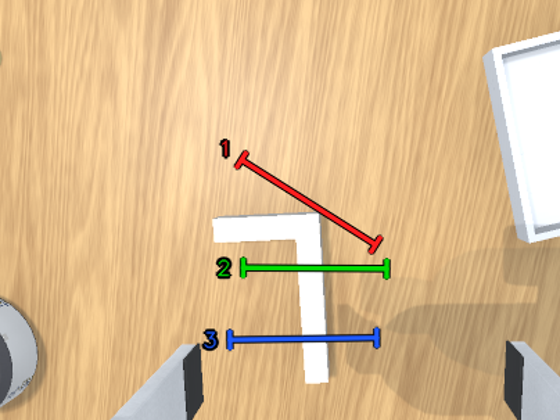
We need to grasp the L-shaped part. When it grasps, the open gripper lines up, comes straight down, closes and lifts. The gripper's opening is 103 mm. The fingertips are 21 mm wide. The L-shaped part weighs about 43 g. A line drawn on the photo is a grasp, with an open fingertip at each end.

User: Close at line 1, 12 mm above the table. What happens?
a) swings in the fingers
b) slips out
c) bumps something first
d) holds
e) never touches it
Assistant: b
